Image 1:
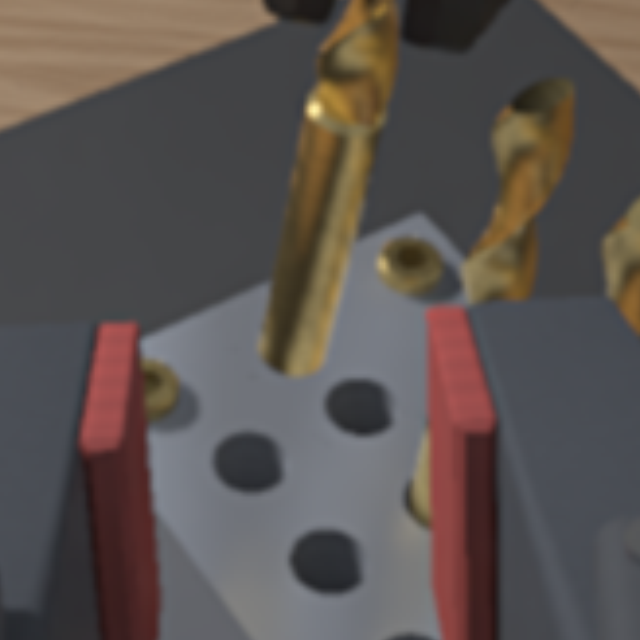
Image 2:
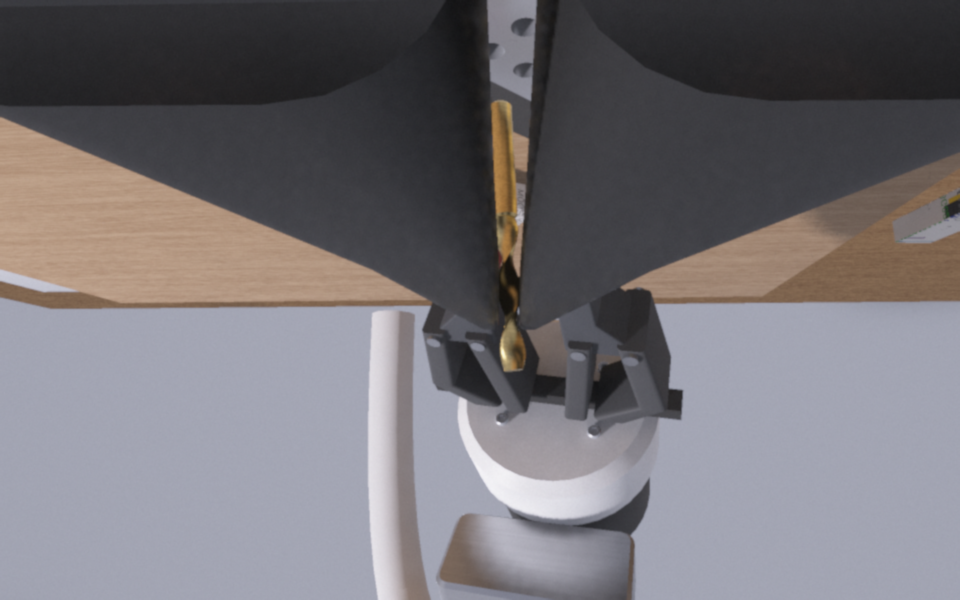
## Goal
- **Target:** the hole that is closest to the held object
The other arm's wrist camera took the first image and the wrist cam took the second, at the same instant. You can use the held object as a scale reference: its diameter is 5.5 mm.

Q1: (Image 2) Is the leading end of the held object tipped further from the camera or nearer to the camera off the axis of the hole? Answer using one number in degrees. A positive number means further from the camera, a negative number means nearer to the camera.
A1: 0
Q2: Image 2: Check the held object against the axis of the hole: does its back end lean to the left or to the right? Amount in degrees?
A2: right, 3°
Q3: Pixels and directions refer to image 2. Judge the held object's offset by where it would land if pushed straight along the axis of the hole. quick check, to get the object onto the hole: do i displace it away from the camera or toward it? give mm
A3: away from the camera, 1 mm
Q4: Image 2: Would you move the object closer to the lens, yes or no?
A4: No
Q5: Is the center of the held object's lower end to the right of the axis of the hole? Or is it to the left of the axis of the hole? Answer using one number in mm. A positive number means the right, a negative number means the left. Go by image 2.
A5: +2
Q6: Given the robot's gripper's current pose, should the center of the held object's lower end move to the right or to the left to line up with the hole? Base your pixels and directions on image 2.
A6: left
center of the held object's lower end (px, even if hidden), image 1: (291, 354)
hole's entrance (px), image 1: (250, 462)
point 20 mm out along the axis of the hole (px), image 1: (266, 309)
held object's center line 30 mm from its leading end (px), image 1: (353, 78)
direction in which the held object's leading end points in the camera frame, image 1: [-0.11, 0.64, 0.76]
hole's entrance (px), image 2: (491, 51)
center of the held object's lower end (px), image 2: (499, 105)
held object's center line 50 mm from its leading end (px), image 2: (510, 315)
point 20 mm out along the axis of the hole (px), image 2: (489, 127)
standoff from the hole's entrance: 15 mm
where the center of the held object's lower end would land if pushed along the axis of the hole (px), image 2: (500, 49)
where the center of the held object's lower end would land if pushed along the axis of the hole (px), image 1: (277, 462)
